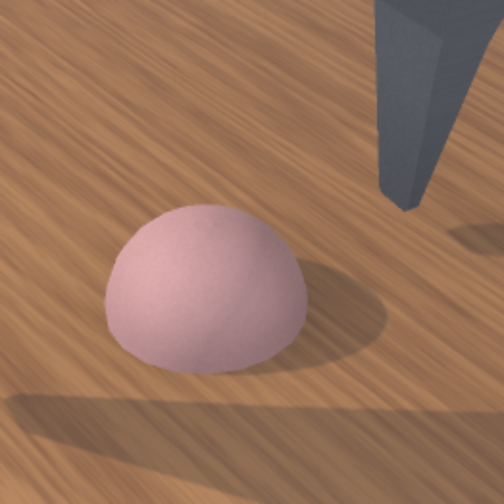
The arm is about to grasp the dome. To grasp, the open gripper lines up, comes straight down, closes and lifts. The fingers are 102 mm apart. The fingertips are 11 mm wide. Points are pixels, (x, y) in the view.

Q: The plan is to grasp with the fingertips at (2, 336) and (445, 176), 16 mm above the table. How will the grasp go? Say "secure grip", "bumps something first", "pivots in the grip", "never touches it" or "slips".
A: slips
